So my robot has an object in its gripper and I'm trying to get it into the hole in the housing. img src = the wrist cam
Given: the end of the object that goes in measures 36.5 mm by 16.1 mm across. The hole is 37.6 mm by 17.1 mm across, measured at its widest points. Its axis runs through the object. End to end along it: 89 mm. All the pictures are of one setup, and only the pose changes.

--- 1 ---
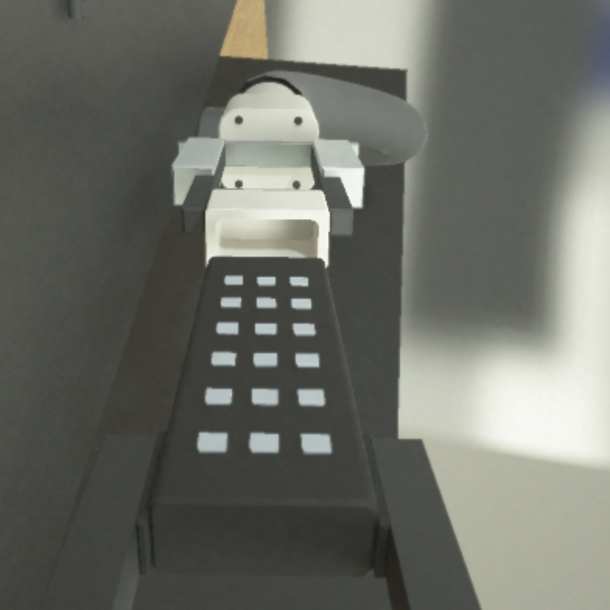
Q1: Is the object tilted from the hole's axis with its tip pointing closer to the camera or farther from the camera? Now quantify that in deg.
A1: 0°
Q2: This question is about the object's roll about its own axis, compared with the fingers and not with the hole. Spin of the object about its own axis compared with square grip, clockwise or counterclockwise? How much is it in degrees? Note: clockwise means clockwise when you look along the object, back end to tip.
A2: 0°
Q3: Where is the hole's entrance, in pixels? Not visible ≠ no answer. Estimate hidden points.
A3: [267, 241]
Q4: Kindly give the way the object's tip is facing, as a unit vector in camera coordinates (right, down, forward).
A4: [0.00, -0.28, 0.96]

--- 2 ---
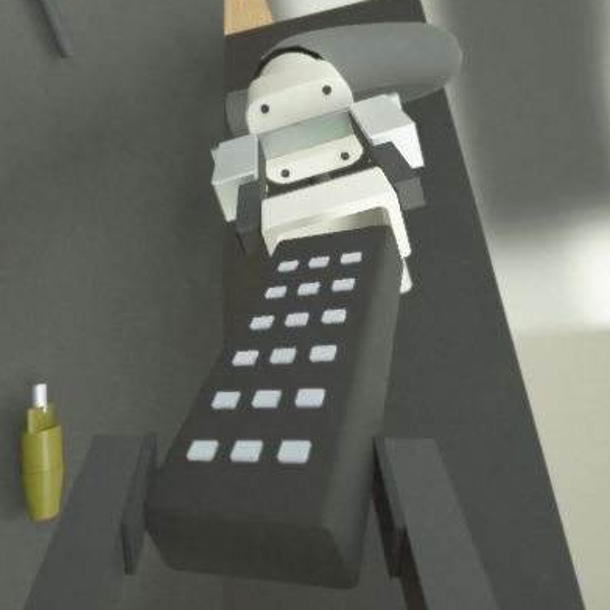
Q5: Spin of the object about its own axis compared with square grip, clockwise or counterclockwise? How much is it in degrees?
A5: Counterclockwise, 21°
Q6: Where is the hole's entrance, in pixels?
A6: [336, 242]
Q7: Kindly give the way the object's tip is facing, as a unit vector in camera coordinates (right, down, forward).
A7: [0.29, -0.41, 0.86]

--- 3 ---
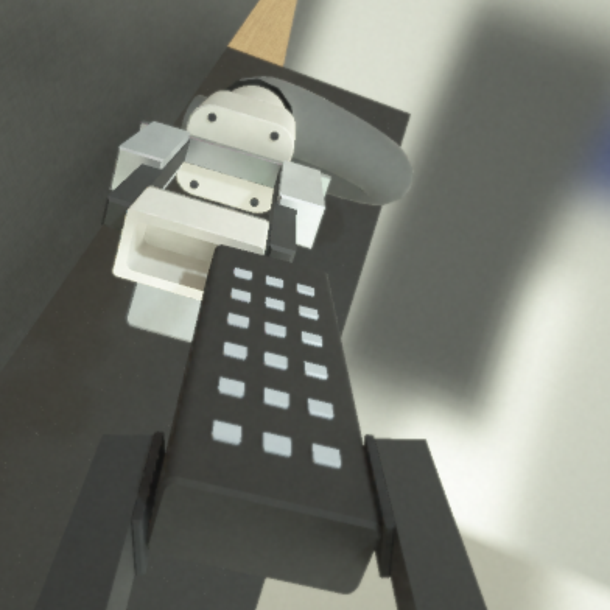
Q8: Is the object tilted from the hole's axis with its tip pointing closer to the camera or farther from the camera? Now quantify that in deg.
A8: 0°
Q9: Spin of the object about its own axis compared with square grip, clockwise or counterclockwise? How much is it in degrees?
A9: Clockwise, 15°
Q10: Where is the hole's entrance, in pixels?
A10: [187, 261]
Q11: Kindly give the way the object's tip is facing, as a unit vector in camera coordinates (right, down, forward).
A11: [0.00, -0.28, 0.96]

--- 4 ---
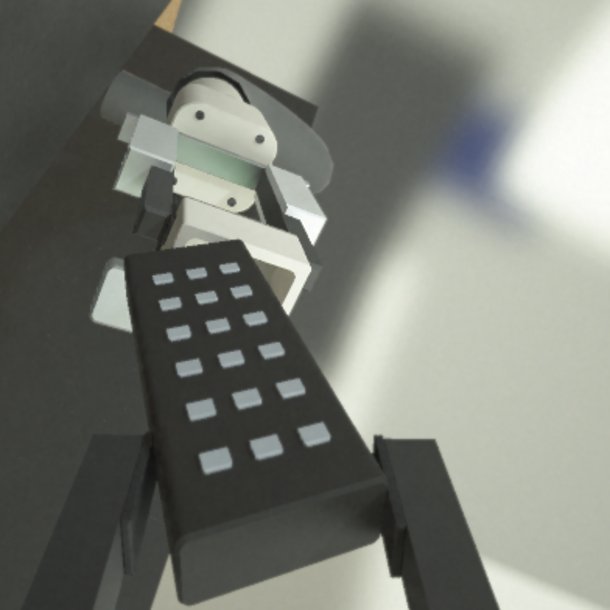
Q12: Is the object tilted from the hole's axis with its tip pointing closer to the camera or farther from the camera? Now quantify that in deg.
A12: Closer, 3°
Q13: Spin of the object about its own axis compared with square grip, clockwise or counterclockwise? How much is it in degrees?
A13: 0°
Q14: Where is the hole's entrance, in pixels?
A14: [234, 277]
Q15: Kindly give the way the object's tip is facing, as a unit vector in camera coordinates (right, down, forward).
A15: [-0.32, -0.34, 0.88]

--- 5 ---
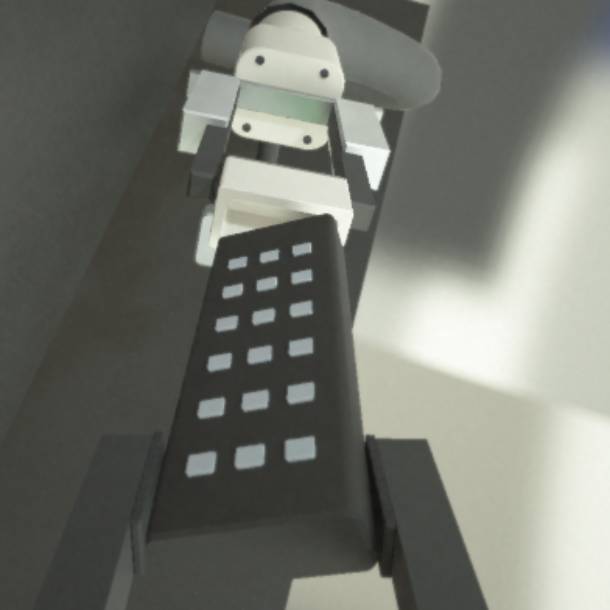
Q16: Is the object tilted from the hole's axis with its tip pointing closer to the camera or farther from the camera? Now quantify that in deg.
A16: 0°
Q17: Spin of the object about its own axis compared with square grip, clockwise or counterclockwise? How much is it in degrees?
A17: Counterclockwise, 18°
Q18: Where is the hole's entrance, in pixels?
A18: [279, 229]
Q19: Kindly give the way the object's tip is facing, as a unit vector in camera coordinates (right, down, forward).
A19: [0.06, -0.44, 0.90]

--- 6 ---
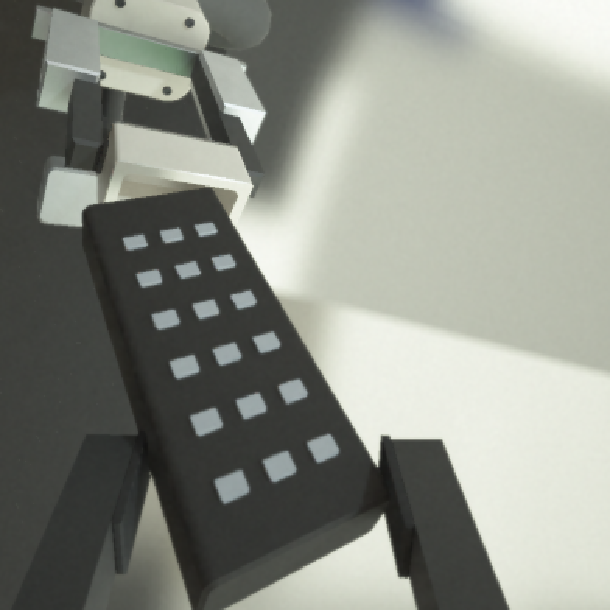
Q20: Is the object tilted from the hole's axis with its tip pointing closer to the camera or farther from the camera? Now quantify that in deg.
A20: Closer, 5°
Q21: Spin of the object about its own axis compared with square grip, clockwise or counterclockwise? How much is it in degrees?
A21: Clockwise, 11°
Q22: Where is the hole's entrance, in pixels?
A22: [177, 203]
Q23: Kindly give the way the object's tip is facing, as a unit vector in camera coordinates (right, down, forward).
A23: [-0.43, -0.59, 0.68]

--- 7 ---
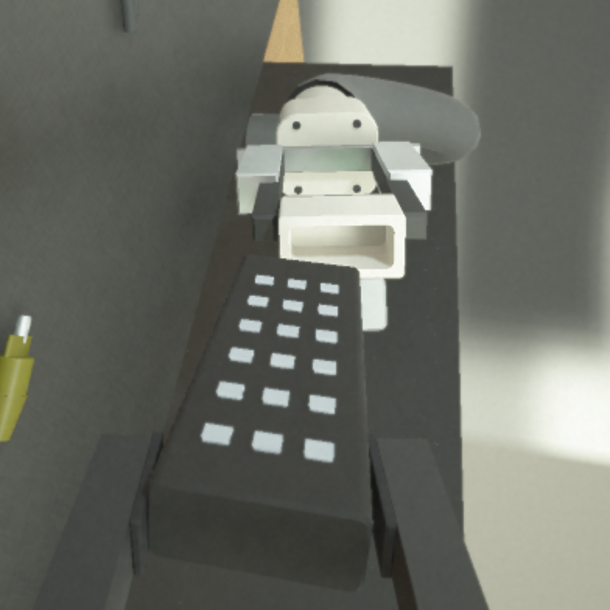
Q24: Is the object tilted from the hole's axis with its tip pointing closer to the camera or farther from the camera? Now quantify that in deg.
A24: Farther, 1°
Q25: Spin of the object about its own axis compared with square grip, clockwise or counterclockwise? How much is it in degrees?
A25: Clockwise, 3°
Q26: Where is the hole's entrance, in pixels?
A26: [341, 247]
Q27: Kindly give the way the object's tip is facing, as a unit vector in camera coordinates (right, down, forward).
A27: [0.14, -0.26, 0.95]

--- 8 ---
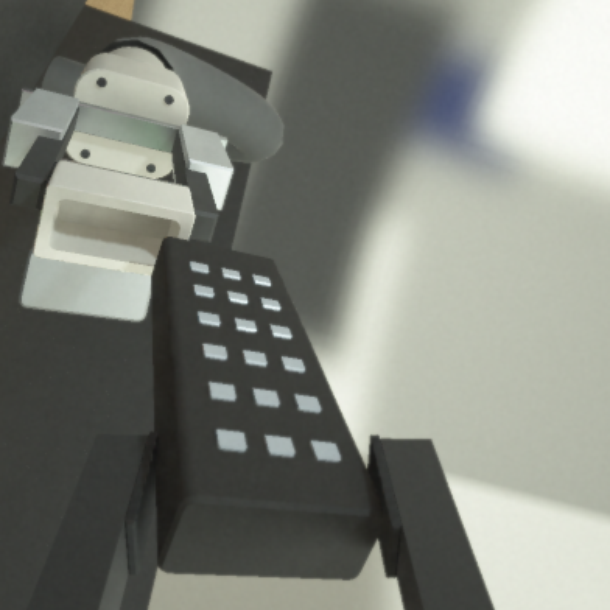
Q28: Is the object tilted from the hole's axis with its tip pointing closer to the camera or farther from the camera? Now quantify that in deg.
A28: 0°
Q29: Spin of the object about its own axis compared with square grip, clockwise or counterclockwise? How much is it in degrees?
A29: Clockwise, 19°
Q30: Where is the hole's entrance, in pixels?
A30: [115, 234]
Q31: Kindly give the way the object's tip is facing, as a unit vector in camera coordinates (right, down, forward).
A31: [-0.21, -0.33, 0.92]
